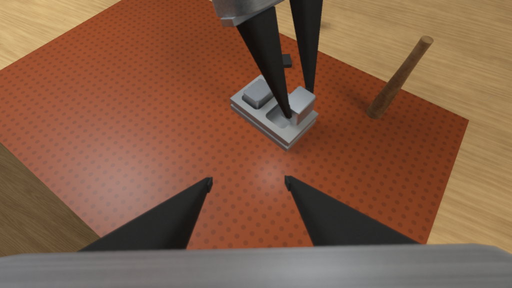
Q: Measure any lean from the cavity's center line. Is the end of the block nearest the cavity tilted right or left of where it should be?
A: right

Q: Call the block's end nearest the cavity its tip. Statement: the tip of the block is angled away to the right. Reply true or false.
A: true

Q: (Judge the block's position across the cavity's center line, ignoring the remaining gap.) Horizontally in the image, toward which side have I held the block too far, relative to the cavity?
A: The right.

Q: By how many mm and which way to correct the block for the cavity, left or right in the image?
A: 14.8 mm left
